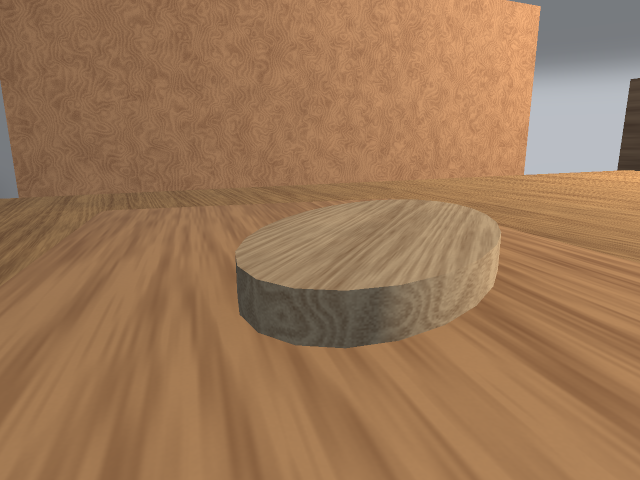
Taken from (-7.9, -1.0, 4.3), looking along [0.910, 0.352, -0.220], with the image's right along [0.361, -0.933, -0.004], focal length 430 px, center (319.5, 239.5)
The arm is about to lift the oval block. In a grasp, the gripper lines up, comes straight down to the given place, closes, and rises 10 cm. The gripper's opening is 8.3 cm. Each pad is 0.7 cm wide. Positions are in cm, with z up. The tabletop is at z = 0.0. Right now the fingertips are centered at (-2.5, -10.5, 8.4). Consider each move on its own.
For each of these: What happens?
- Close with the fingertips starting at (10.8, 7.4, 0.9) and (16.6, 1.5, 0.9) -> It slips out as the fingers close.
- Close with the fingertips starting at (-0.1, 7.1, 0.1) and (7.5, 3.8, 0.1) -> A finger hits the oval block on the way in.
